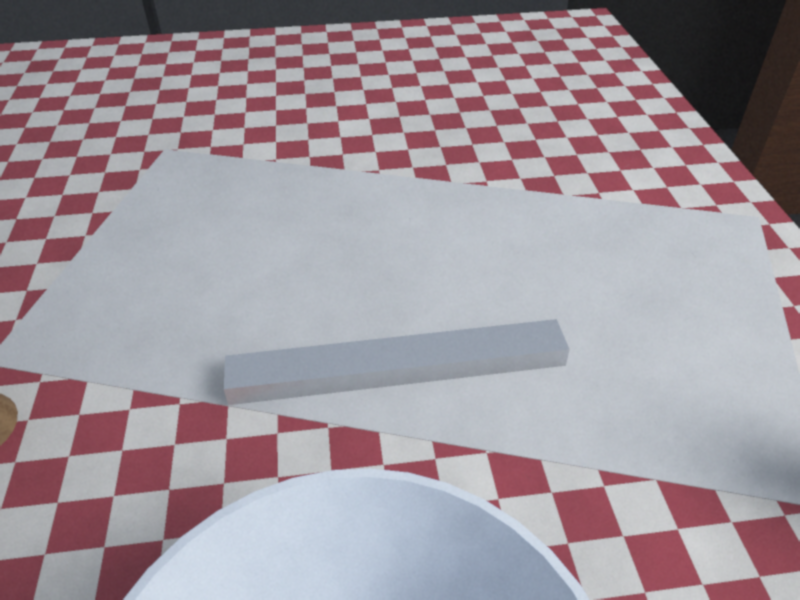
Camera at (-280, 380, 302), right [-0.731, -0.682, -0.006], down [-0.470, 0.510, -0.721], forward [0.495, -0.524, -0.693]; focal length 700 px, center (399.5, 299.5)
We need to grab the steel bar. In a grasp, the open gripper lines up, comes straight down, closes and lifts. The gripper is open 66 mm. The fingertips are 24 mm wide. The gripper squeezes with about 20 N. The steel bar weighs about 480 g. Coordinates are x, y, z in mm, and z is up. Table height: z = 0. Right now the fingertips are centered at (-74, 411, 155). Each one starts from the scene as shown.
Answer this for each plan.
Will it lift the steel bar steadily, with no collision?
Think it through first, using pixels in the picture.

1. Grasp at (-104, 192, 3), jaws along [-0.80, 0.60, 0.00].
Open fingertips: (393, 325) and (413, 414)
Their height above the table: 3 mm
Way in: clear.
The fingers overlap it by 11 mm from their tips.
Width at the pads: 24 mm
Once gripped, the pads press on it head-on.
Weight: about 480 g
Center of mass: (398, 360), 2 mm horizontally from the middle of where it's gripped
The pads can hold that.
Answer: Yes.

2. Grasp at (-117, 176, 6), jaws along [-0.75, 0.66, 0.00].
Open fingertips: (431, 317) and (447, 405)
Their height above the table: 6 mm
Way in: clear.
The fingers overlap it by 8 mm from their tips.
Width at the pads: 24 mm
Once gripped, the pads press on it head-on.
Weight: about 480 g
Center of mass: (398, 360), 23 mm horizontally from the middle of where it's gripped
The pads can hold that.
Answer: Yes.

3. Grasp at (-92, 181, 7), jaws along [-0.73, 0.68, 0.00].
Open fingertips: (396, 300) and (404, 384)
Their height above the table: 7 mm
Way in: clear.
The fingers overlap it by 7 mm from their tips.
Width at the pads: 23 mm
Once gripped, the pads press on it head-on.
Weight: about 480 g
Center of mass: (398, 360), 2 mm horizontally from the middle of where it's gripped
The pads can hold that.
Answer: Yes.

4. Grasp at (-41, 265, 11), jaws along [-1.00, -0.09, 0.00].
Open fingertips: (186, 345) and (269, 402)
Their height above the table: 11 mm
Way in: clear.
The fingers overlap it by 3 mm from their tips.
They meet a corner or a slope.
That's too steep for friction to hold.
Answer: No.

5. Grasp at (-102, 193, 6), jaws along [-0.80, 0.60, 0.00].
Open fingertips: (390, 320) and (410, 408)
Their height above the table: 6 mm
Way in: clear.
The fingers overlap it by 7 mm from their tips.
Width at the pads: 23 mm
Once gripped, the pads press on it head-on.
Weight: about 480 g
Center of mass: (398, 360), 1 mm horizontally from the middle of where it's gripped
The pads can hold that.
Answer: Yes.

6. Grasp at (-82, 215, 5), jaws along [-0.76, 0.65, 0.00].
Open fingertips: (342, 325) and (349, 415)
Their height above the table: 5 mm
Way in: clear.
The fingers overlap it by 9 mm from their tips.
Width at the pads: 23 mm
Once gripped, the pads press on it head-on.
Weight: about 480 g
Center of mass: (398, 360), 29 mm horizontally from the middle of where it's gripped
The pads can hold that.
Answer: Yes.
